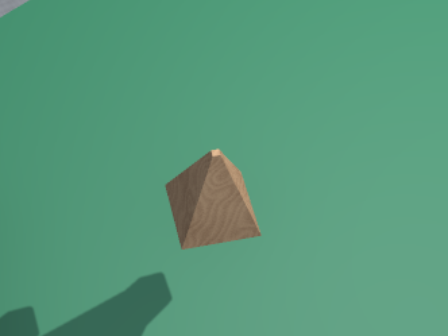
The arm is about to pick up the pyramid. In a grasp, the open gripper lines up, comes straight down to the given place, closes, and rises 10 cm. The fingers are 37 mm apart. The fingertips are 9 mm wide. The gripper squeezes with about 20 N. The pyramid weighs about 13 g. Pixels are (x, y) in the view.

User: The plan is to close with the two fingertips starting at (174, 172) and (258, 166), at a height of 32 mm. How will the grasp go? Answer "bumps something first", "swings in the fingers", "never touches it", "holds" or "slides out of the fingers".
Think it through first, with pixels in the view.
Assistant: Way in: clear.
The fingers overlap it by 11 mm from their tips.
Width at the pads: 12 mm
Once gripped, the pads press on it about 25° from head-on.
Weight: about 13 g
Center of mass: (213, 195), 1 mm horizontally from the middle of where it's gripped
The pads can hold that.
Answer: holds
